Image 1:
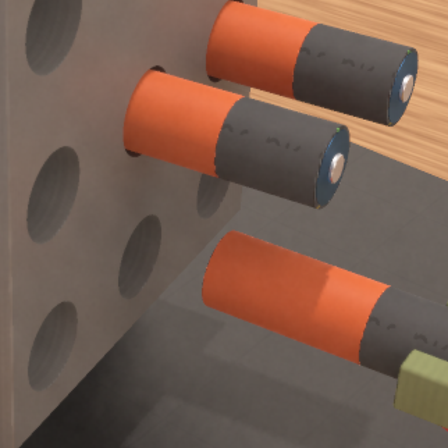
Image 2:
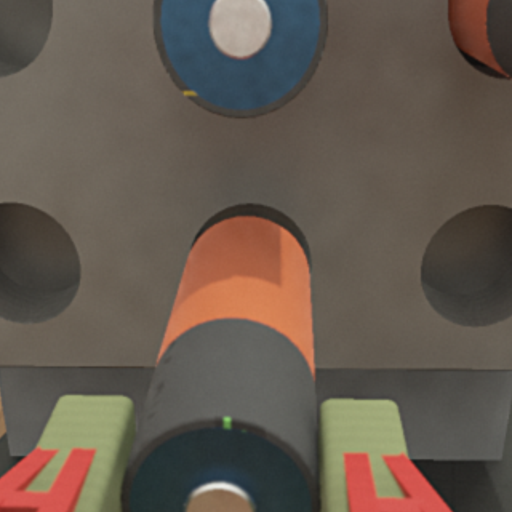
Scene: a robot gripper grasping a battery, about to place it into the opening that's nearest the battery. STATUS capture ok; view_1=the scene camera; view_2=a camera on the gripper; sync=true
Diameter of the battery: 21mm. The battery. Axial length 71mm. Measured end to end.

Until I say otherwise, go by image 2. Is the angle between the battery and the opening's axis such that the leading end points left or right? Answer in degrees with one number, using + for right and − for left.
1
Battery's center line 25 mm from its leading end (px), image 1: (307, 300)
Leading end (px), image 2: (247, 278)
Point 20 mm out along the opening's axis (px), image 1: (207, 280)
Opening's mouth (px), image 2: (250, 266)
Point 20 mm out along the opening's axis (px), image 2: (247, 301)
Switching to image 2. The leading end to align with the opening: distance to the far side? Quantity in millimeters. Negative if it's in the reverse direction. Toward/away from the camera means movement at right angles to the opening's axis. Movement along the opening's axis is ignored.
5.2
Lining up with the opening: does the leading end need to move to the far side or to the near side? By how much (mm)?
Far side, 5.2 mm
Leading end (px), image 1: (220, 267)
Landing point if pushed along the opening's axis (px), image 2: (250, 239)
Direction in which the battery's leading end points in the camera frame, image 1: [-0.84, -0.33, 0.44]
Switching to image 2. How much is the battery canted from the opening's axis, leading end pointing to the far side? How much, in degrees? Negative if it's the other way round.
-1
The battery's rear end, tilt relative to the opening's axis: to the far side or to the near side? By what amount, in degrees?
Far side, 1 degree
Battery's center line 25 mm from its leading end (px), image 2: (240, 337)
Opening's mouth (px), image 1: (140, 257)
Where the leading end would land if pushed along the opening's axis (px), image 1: (140, 241)
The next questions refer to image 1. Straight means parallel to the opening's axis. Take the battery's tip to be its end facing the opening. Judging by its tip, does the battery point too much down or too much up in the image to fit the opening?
up
